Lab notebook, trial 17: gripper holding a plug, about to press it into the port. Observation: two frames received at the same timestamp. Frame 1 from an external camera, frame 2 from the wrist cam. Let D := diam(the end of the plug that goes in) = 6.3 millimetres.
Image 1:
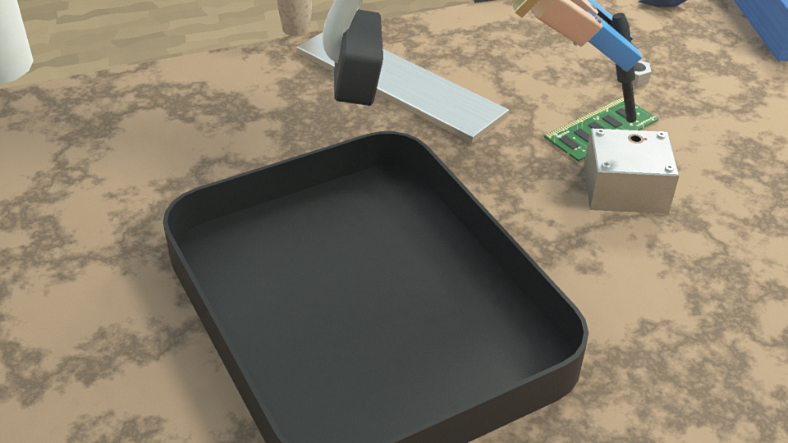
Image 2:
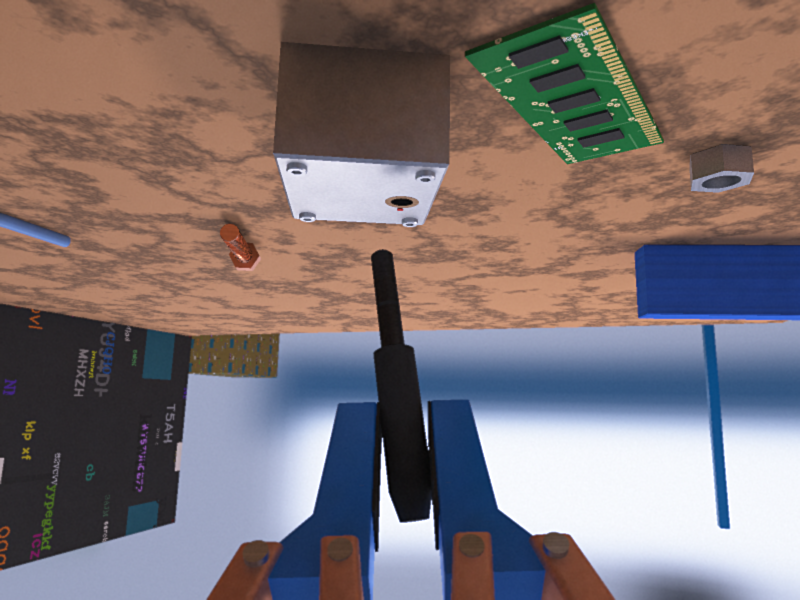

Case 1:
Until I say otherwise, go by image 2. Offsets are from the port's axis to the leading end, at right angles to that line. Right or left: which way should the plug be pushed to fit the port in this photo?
It should be pushed to the right.

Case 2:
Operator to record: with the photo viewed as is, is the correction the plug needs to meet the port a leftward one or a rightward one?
Rightward

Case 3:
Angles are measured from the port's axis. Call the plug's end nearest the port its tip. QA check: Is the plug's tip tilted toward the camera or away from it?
The tip is tilted 15° away from the camera.

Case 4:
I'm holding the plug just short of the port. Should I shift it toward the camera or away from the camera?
I should shift it away from the camera.

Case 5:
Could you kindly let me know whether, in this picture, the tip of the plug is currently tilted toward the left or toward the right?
The tip is tilted toward the left.

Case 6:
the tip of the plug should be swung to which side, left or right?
right
